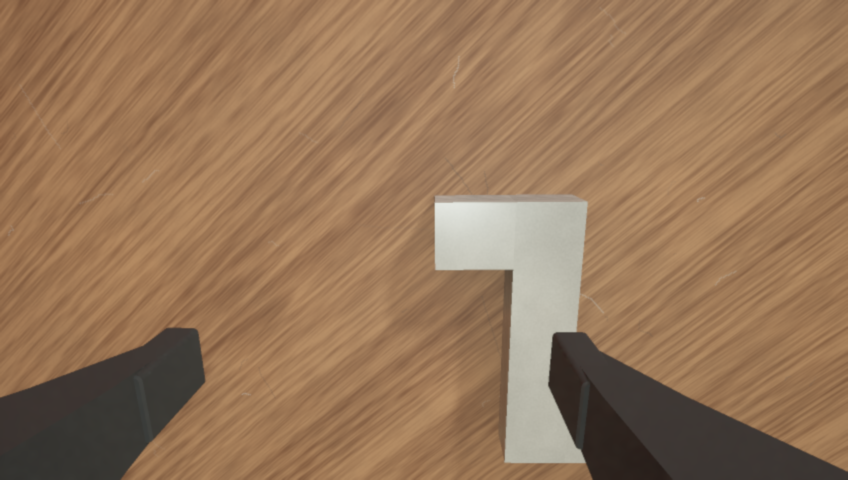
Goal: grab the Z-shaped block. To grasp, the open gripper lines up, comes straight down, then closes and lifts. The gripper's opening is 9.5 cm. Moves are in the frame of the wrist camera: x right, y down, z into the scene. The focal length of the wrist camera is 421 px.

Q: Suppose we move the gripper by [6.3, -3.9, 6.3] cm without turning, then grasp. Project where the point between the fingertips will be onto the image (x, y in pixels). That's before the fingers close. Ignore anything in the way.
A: [540, 223]

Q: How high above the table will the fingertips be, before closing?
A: 1.3 cm

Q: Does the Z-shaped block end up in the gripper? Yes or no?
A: Yes
